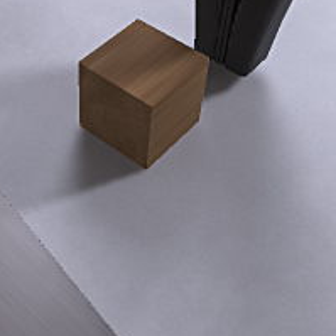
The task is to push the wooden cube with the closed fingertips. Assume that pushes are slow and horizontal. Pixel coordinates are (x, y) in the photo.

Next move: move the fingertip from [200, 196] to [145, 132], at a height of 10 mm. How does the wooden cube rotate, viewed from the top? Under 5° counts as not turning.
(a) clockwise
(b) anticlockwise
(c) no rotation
a
